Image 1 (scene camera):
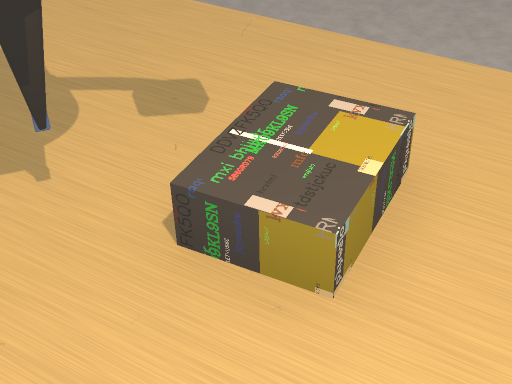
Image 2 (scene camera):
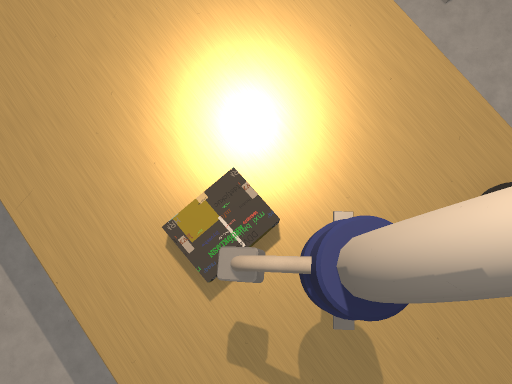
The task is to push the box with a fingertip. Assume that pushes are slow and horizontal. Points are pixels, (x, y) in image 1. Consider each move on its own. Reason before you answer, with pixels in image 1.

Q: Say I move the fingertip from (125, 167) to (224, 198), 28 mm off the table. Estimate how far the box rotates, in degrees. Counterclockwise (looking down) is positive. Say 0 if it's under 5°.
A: Center of mass: (300, 176)
Looking along the push, its line passes 43 mm right of the center of mass.
Pushing on the right turns it counterclockwise.
Answer: 17

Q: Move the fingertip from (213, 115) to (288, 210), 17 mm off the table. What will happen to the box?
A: Center of mass: (300, 176)
Looking along the push, its line passes 17 mm right of the center of mass.
Pushing on the right turns it counterclockwise.
Answer: It slides, and turns counterclockwise by about 30° (seen from above).

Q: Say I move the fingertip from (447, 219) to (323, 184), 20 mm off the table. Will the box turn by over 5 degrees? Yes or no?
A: Center of mass: (300, 176)
Looking along the push, its line passes 1 mm left of the center of mass.
That leaves almost no lever to turn it.
Answer: No

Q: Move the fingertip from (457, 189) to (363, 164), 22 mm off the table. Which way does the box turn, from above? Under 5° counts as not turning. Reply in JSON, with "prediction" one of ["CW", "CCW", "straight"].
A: Center of mass: (300, 176)
Looking along the push, its line passes 23 mm right of the center of mass.
Pushing on the right turns it counterclockwise.
Answer: {"prediction": "CCW"}

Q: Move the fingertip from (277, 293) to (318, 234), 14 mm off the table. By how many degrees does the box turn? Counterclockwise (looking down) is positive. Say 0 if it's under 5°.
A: Center of mass: (300, 176)
Looking along the push, its line passes 25 mm right of the center of mass.
Pushing on the right turns it counterclockwise.
Answer: 11

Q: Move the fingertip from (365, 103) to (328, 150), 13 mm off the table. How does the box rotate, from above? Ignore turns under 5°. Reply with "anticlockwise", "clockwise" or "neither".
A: Center of mass: (300, 176)
The line of the push goes through the center of mass.
That leaves almost no lever to turn it.
Answer: neither
